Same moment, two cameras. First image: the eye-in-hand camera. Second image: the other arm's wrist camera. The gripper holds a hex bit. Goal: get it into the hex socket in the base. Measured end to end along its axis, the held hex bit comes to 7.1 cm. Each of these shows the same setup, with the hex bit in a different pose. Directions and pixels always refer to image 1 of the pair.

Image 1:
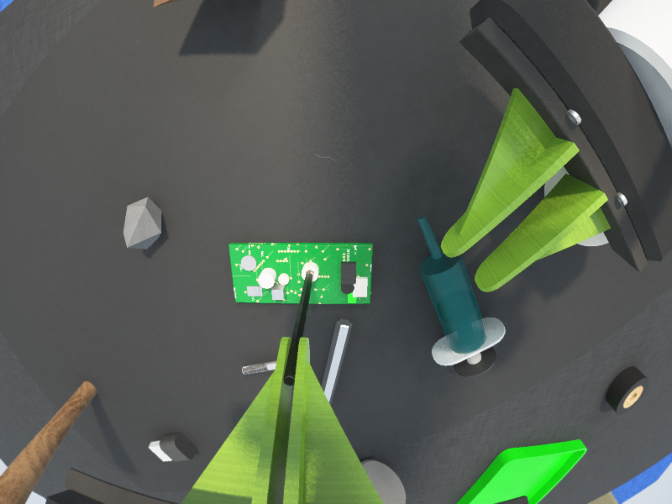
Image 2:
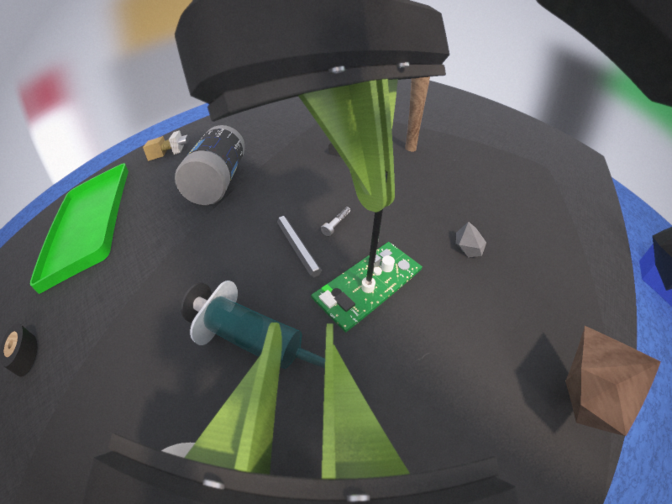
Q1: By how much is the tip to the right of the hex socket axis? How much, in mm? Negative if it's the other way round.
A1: 0.0
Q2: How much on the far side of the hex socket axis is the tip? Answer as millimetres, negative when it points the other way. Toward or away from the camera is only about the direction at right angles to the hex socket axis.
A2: 0.0
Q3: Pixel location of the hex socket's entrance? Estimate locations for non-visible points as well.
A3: (309, 274)
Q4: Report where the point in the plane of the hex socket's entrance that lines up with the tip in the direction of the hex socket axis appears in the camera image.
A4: (309, 274)

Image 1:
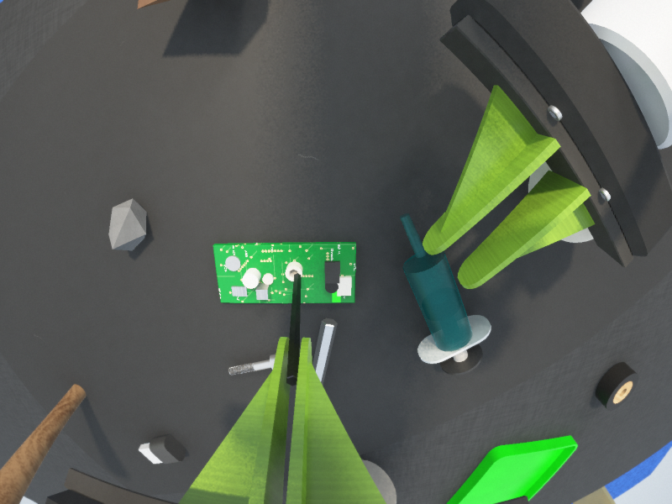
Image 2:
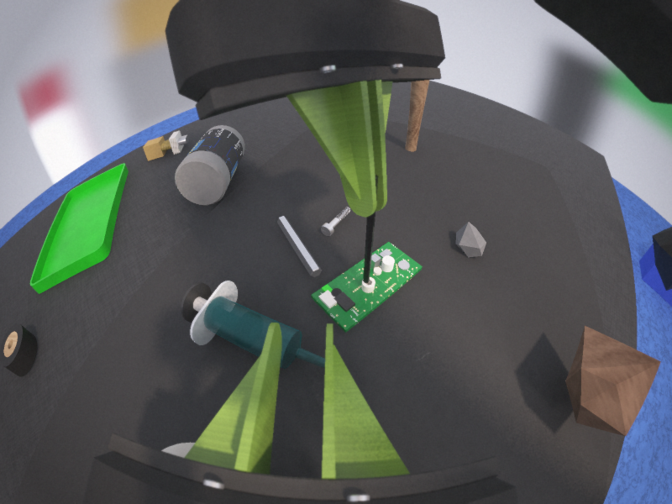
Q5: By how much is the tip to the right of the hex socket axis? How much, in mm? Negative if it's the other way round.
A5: 2.0
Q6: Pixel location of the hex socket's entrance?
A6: (293, 273)
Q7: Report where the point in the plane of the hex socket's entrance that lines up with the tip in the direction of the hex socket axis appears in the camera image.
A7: (297, 274)

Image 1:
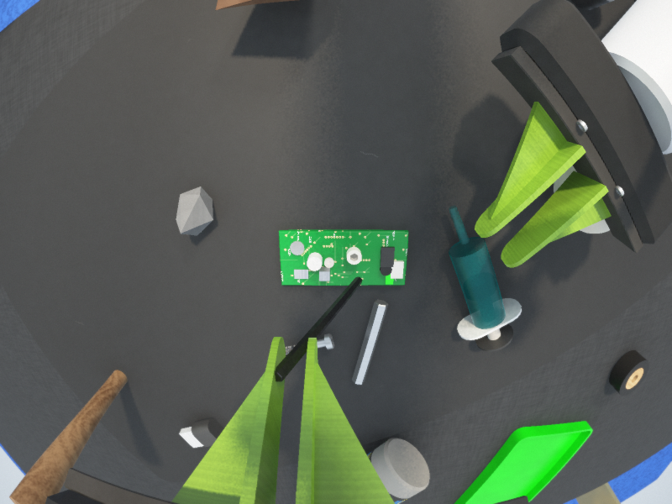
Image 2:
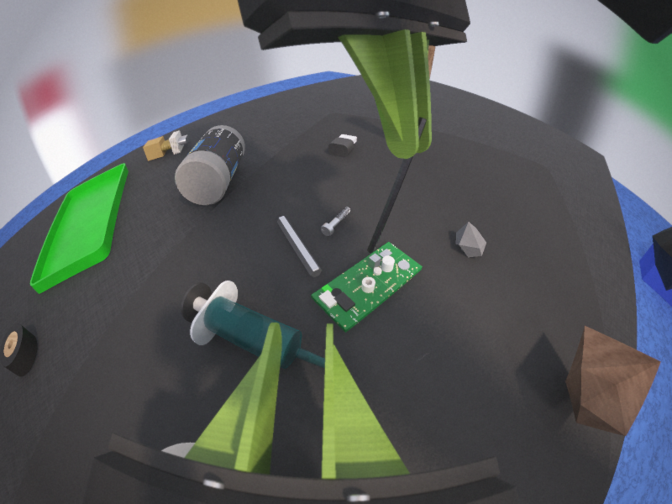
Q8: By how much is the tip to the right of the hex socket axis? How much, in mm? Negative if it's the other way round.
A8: 0.4
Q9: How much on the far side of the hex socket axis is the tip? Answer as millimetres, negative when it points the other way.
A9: 1.6
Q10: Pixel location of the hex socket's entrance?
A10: (354, 257)
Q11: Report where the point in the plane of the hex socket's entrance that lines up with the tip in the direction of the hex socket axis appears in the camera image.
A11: (355, 260)

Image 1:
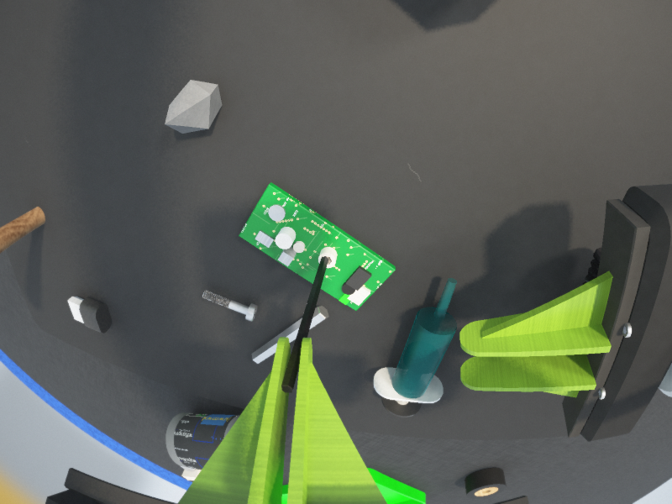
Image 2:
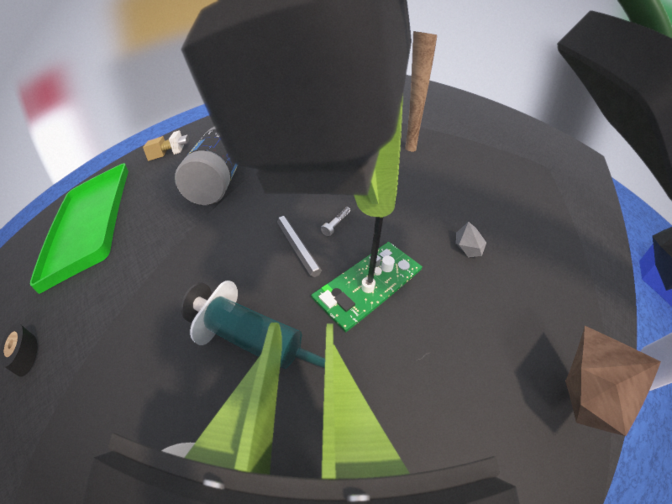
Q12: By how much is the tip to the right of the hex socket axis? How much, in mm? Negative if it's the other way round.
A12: -1.1
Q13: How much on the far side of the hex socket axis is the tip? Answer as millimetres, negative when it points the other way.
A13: -0.3
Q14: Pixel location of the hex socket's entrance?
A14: (326, 260)
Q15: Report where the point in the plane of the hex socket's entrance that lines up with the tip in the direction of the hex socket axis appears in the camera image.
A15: (324, 259)

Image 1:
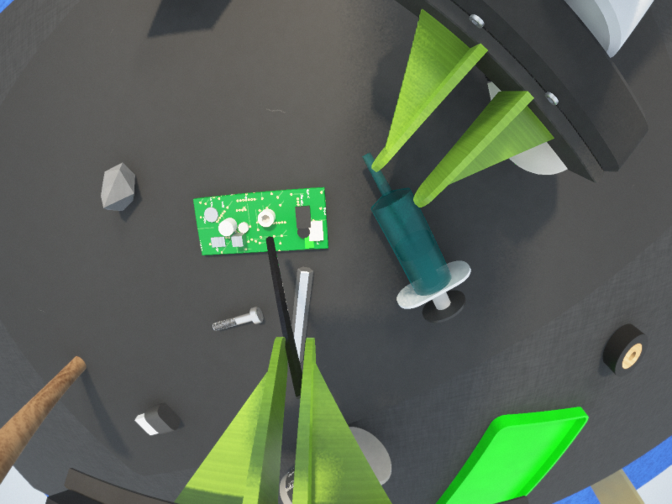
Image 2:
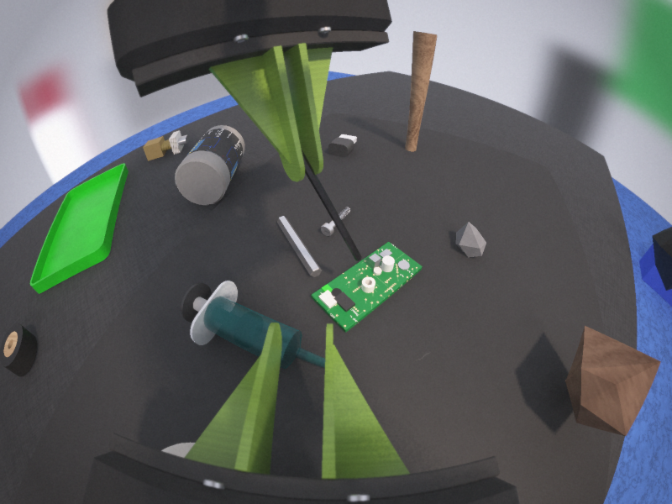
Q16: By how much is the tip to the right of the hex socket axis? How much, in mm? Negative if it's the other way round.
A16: 6.1
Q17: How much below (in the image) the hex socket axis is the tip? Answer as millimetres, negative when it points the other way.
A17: 3.9
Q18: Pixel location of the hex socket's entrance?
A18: (265, 218)
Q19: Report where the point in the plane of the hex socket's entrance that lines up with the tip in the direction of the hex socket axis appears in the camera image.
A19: (278, 226)
